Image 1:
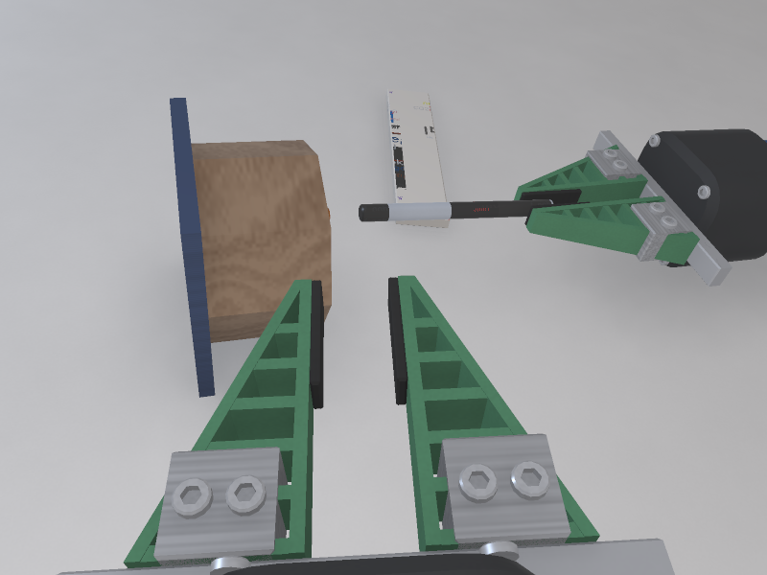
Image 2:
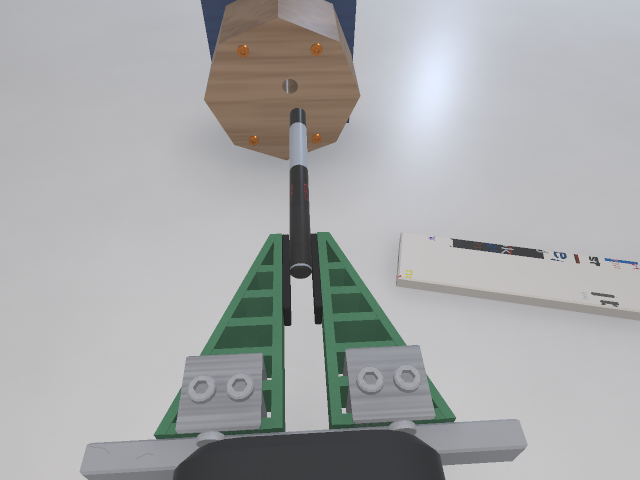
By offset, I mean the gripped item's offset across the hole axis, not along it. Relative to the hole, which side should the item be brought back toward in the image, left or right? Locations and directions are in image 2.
Left

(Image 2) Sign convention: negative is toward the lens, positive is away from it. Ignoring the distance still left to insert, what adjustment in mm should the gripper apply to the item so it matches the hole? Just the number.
-1.5

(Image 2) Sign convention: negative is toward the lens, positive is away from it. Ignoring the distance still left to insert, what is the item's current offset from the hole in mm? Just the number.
1.5

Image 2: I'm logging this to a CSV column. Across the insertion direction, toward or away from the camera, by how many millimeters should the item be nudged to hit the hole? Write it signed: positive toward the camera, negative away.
1.5

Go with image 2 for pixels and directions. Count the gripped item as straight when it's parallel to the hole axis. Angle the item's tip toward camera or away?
away

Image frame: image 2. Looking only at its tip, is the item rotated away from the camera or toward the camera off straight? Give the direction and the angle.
Toward the camera, 1.9°
